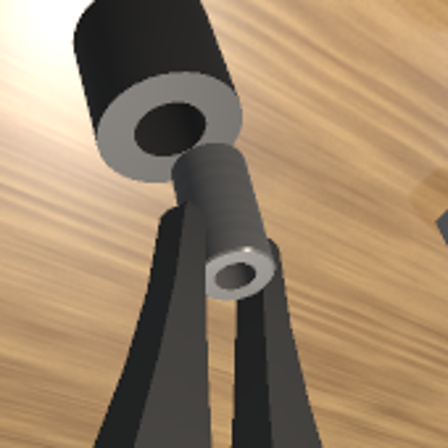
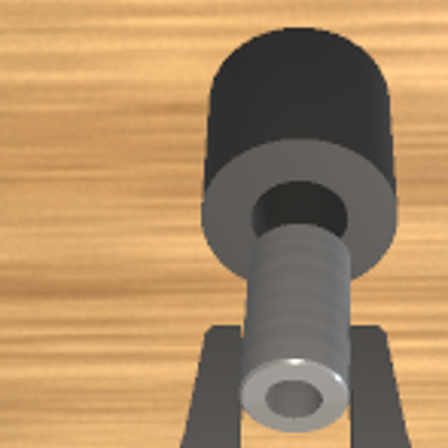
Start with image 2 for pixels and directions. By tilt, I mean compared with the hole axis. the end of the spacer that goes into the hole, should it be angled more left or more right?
left
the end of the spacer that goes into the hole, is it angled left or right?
right
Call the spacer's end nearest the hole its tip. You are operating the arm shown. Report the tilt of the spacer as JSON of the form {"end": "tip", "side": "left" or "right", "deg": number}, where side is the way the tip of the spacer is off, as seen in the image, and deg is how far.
{"end": "tip", "side": "right", "deg": 1.9}
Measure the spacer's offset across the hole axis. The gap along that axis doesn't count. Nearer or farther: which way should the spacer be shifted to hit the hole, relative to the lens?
Farther
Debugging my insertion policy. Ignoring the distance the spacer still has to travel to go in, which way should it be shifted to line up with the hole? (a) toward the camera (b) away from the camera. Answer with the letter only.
b
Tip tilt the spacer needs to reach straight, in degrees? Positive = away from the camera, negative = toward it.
+2.3°
